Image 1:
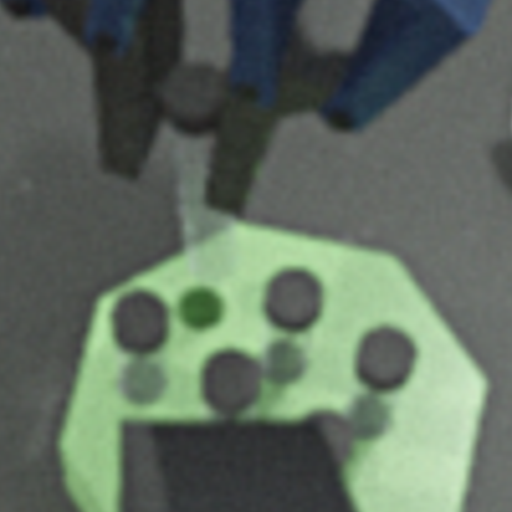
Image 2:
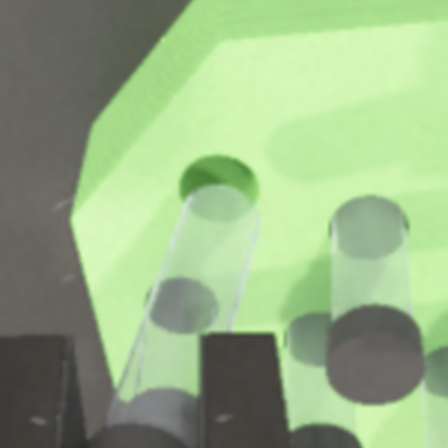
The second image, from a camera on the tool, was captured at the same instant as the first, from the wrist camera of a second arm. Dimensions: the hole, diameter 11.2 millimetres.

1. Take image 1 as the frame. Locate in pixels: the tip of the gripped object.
[214, 265]
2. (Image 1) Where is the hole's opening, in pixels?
[201, 308]
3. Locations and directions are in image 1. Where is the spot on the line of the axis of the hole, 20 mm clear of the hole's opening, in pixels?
[203, 260]
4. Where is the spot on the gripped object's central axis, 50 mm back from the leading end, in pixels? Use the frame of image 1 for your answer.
[196, 99]
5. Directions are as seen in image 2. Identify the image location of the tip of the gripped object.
[222, 216]
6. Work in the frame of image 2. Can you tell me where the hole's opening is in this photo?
[219, 189]
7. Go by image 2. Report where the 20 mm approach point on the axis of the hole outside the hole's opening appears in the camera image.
[210, 280]
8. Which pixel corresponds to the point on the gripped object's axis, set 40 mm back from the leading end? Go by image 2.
[156, 421]
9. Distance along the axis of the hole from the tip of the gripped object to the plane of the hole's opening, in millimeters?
12.0 mm
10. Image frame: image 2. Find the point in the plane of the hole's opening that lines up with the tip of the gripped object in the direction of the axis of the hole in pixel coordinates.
[226, 164]
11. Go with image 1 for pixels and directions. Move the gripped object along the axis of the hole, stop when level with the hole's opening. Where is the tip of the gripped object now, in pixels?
[212, 293]
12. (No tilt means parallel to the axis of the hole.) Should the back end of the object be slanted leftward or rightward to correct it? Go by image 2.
It should be slanted rightward.
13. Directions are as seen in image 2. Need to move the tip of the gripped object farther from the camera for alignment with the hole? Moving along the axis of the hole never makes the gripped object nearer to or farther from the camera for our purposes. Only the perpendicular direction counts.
yes
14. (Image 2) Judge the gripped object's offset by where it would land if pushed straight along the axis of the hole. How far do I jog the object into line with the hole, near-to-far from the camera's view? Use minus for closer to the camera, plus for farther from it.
+4.2 mm
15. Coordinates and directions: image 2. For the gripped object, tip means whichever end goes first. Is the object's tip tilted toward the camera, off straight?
No.
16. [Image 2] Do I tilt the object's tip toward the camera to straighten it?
Yes.
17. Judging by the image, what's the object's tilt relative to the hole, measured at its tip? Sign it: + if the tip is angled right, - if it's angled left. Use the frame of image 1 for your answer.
6°
